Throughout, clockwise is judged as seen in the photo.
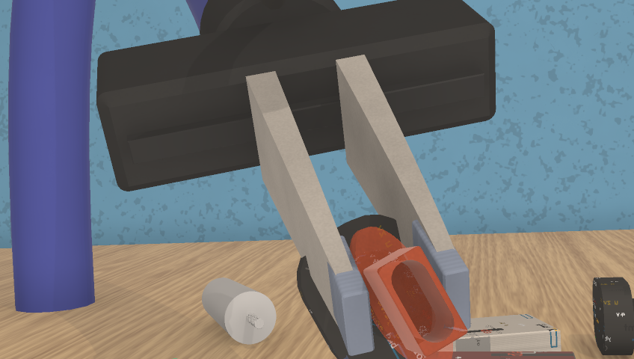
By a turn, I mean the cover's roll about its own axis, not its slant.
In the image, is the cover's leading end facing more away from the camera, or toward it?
toward
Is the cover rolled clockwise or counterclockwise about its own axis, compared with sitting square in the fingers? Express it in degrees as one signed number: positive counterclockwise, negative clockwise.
17
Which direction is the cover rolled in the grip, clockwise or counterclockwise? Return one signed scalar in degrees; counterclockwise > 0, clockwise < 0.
17
